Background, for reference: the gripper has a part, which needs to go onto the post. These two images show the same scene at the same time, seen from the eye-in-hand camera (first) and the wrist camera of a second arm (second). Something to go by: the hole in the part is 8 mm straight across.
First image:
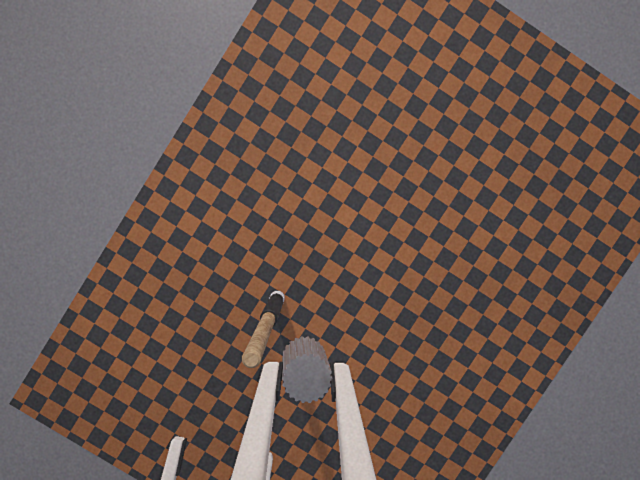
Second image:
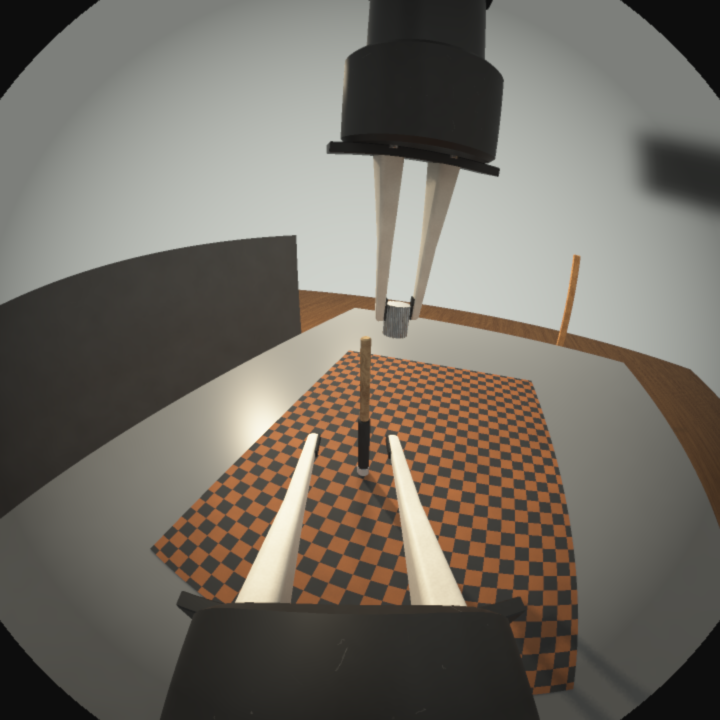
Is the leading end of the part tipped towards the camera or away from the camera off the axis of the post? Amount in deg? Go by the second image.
Towards, 1 degree
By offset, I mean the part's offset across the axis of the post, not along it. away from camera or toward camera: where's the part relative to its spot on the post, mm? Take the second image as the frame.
away from camera, 6.9 mm
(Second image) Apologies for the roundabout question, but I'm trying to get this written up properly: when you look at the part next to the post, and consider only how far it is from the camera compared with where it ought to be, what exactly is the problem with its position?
It's too far from the camera
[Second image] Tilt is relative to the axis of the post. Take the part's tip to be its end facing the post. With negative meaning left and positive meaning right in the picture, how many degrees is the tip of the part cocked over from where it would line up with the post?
-3°
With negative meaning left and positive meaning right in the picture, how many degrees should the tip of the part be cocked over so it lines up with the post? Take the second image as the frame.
3°
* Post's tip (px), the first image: (251,359)
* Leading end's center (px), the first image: (304,357)
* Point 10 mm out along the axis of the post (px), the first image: (247,368)
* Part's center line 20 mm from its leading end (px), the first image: (306,376)
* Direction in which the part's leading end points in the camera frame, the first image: [-0.08, -0.06, 1.00]
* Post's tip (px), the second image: (365,337)
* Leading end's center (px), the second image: (394,334)
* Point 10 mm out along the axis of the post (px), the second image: (366,323)
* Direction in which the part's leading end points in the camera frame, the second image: [-0.07, 0.91, 0.42]
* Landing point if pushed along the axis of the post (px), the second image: (394,335)
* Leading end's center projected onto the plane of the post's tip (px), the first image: (304,357)
